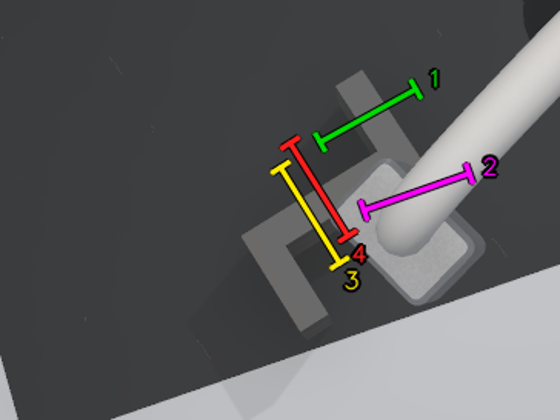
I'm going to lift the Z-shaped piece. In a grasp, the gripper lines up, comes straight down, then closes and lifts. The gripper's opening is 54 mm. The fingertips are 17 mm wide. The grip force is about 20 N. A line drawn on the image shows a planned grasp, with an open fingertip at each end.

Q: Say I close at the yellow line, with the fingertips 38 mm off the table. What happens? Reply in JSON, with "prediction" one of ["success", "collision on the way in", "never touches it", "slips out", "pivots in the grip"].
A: {"prediction": "never touches it"}
